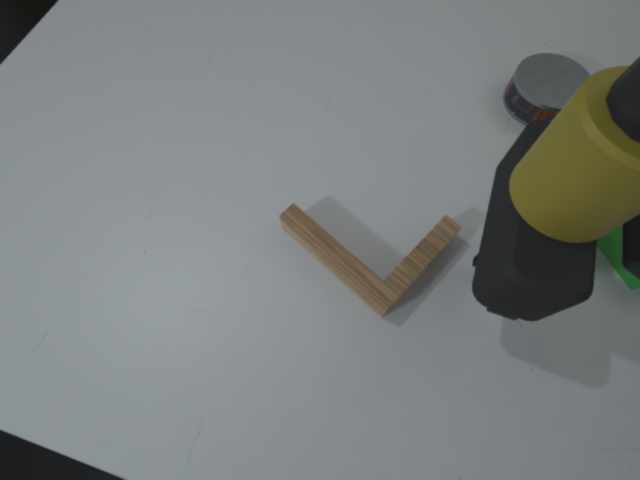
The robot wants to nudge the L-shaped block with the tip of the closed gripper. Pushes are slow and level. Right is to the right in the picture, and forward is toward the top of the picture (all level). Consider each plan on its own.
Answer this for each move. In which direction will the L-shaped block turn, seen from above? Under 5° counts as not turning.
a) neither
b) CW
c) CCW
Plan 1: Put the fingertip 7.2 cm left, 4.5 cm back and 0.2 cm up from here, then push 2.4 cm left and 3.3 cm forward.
a
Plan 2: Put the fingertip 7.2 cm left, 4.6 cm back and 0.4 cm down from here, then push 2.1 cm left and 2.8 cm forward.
a
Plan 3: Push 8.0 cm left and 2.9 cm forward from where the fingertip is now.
c
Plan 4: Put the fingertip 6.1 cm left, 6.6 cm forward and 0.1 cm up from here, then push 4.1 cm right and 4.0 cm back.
b
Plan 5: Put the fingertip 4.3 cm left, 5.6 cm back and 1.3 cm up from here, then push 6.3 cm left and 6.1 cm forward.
a
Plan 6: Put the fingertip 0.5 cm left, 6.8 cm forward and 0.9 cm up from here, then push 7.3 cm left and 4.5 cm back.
a
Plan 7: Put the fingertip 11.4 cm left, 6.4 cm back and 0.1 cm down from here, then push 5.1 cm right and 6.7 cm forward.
c
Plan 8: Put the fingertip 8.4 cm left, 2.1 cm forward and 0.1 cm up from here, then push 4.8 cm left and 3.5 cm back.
a
